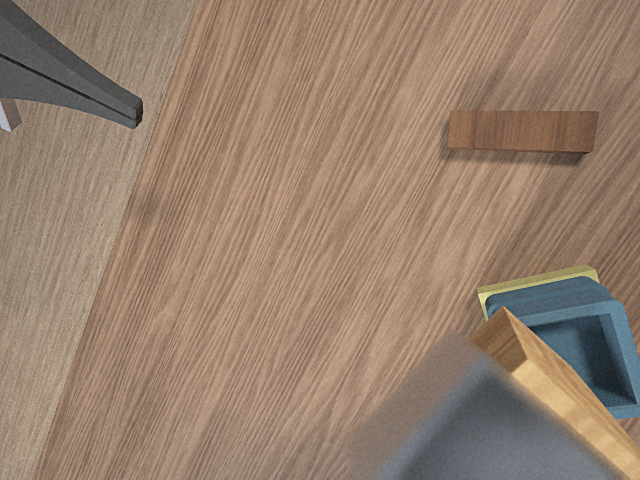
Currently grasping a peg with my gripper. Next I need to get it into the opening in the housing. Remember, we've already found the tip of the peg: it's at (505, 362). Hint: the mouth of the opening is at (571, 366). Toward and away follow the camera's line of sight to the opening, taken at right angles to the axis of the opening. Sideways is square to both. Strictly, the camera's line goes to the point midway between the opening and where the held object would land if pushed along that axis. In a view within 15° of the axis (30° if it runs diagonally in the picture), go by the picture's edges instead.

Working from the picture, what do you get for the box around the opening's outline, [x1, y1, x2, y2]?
[509, 313, 638, 416]
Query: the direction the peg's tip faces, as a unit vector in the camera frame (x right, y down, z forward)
[0.38, 0.04, 0.93]
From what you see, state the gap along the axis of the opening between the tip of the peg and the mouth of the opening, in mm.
3.5 mm
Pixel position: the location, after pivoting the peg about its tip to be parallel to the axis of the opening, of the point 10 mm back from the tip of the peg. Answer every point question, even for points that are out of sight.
(508, 371)
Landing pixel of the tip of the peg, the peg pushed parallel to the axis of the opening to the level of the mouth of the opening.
(504, 359)
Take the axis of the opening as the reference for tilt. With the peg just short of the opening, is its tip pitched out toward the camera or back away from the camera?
Back away from the camera
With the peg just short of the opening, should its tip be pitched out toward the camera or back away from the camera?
Out toward the camera
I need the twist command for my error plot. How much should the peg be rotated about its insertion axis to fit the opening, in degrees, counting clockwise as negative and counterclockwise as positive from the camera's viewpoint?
-32.0°
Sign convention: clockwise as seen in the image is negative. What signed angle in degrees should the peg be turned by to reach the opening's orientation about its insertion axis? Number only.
-32.0
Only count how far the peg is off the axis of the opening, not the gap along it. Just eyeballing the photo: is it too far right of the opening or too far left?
It's too far left.
